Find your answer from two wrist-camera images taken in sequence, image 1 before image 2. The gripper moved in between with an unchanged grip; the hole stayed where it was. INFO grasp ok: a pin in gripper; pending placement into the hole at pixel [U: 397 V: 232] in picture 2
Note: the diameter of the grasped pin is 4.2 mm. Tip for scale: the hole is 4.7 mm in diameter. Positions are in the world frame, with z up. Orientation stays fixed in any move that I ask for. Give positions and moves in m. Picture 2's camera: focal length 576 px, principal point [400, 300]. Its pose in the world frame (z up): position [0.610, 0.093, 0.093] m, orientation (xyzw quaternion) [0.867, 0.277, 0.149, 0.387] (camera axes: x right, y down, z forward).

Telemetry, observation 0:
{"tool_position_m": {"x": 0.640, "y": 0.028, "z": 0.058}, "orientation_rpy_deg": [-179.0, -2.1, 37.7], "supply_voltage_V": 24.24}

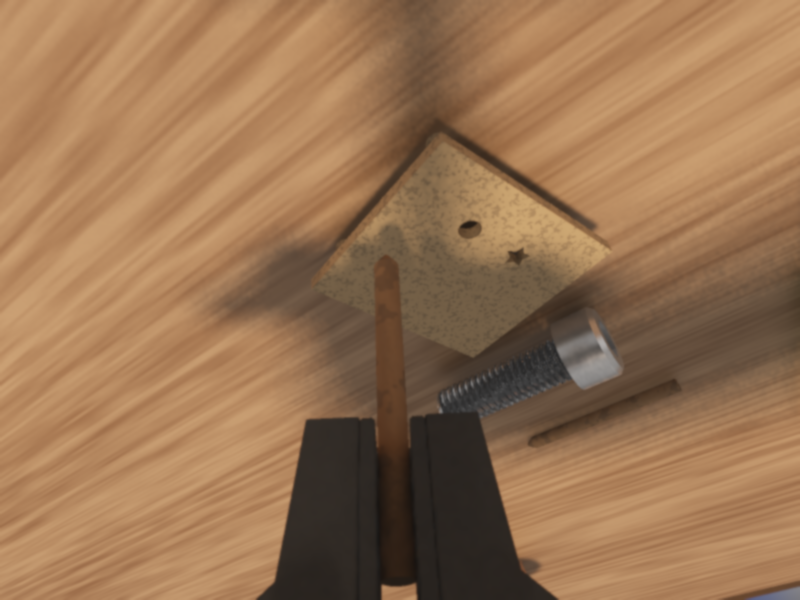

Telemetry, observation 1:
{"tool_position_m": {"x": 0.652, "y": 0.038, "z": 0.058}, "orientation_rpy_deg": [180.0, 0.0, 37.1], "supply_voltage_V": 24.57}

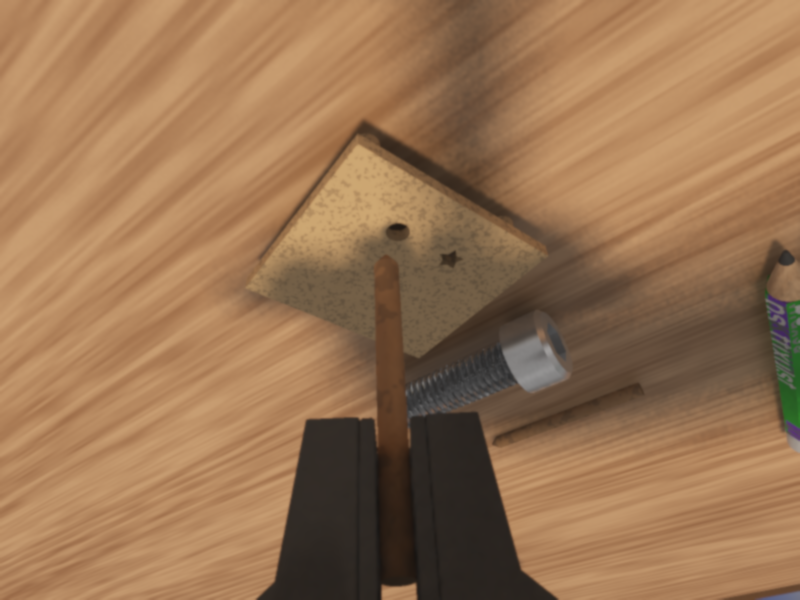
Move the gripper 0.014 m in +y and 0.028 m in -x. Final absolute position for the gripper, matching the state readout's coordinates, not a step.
{"x": 0.624, "y": 0.052, "z": 0.058}
